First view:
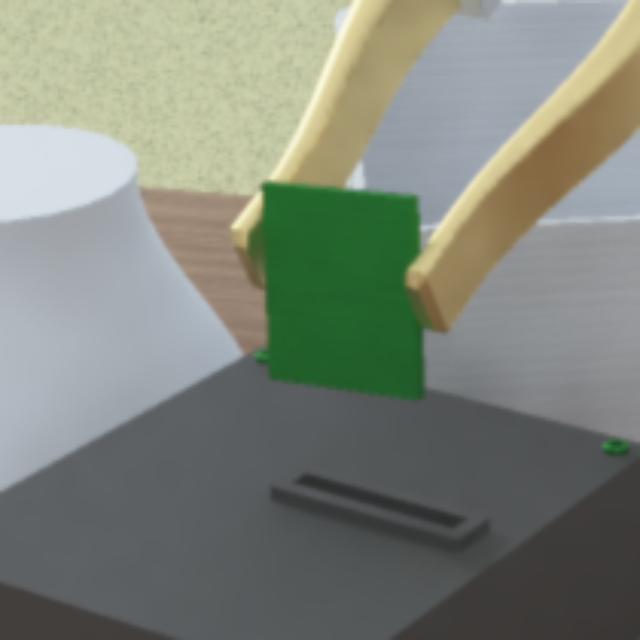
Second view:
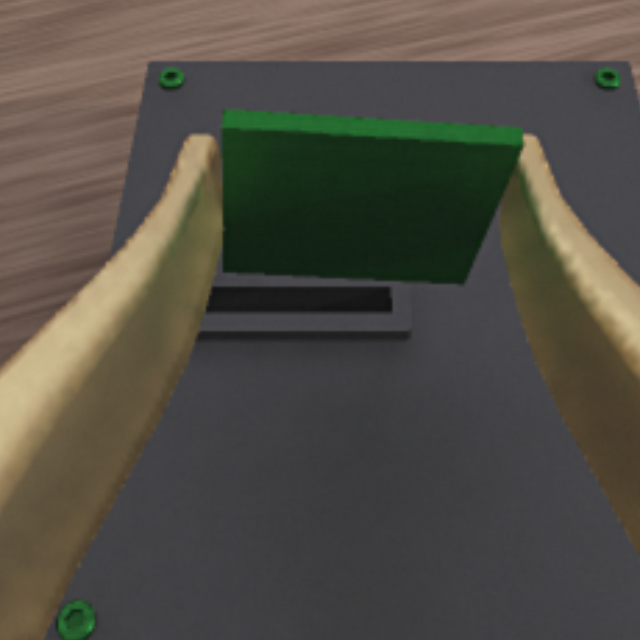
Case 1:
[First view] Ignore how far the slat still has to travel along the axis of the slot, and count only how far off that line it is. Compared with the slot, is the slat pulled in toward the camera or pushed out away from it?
Pushed out
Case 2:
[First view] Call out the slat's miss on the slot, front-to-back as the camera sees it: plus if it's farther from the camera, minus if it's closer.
+11.8 mm
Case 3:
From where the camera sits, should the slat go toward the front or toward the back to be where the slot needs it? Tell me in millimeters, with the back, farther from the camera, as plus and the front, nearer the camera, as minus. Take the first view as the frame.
-11.8 mm
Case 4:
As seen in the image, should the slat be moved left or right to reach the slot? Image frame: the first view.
Right
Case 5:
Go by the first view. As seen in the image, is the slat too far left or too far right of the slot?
Too far left
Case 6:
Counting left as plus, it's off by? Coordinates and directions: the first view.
5.6 mm
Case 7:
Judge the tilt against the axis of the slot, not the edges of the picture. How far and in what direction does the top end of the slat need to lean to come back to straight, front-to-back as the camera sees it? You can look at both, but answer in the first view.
9° toward the camera
